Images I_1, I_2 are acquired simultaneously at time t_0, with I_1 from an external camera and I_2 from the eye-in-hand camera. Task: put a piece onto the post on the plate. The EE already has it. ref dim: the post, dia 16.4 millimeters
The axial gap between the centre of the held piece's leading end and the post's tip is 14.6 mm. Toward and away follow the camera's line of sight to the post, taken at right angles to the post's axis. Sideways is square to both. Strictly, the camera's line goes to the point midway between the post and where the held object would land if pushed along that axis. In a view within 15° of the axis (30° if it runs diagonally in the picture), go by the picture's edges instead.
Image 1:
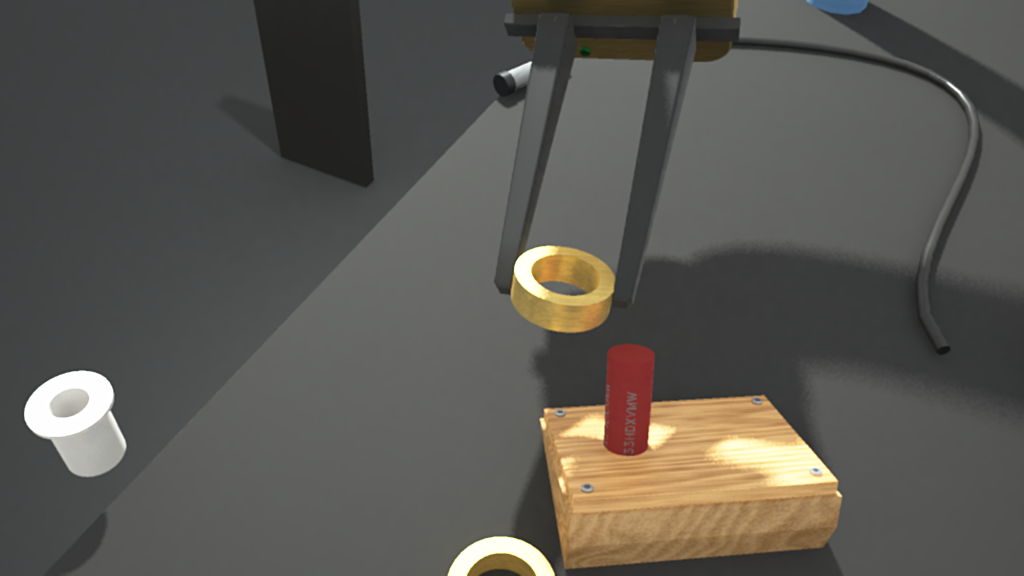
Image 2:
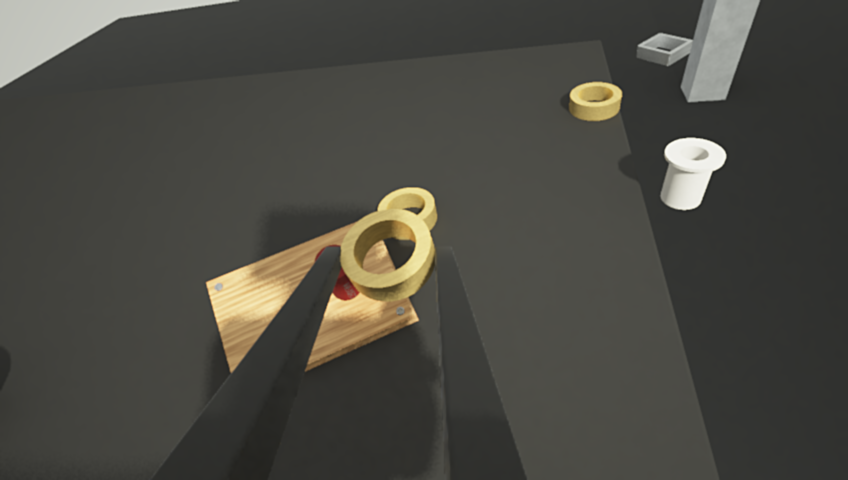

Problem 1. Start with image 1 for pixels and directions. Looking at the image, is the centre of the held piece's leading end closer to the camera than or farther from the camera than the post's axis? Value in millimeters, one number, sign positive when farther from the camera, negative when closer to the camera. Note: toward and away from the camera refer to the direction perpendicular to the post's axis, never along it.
+10.3

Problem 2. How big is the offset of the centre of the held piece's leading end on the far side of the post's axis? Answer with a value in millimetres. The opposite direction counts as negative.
+10.3

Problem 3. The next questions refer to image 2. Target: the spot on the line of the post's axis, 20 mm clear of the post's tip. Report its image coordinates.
(323, 244)

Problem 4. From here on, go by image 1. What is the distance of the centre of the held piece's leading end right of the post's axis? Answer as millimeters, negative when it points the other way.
-25.9

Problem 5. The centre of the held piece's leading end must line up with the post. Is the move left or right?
right

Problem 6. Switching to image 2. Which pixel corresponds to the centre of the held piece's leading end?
(392, 261)

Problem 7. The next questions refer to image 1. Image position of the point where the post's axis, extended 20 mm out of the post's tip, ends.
(634, 301)

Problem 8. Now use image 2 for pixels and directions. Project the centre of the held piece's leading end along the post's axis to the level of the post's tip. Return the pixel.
(394, 273)

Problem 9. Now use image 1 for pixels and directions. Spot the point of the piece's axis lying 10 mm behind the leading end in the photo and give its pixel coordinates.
(564, 278)

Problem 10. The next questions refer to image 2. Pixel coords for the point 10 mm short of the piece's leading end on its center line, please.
(385, 248)

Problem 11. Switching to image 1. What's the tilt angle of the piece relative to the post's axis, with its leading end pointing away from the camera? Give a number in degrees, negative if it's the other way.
+14

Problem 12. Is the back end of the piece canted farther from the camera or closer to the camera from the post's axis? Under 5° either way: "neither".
closer

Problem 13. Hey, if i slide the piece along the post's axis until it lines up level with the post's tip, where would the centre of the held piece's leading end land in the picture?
(559, 338)

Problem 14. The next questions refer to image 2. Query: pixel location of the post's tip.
(332, 261)

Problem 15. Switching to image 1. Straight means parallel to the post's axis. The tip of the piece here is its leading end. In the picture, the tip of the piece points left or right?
left

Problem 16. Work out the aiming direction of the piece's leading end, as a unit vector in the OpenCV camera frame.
[-0.13, 0.80, 0.58]

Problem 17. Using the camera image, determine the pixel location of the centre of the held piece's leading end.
(560, 301)

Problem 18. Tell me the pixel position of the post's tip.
(631, 353)

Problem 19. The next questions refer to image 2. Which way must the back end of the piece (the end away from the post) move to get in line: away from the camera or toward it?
Toward it

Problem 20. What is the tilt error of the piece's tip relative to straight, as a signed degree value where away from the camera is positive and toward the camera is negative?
-16°

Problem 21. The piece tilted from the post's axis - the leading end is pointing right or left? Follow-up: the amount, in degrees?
right, 6°

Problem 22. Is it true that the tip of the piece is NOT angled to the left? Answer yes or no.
yes
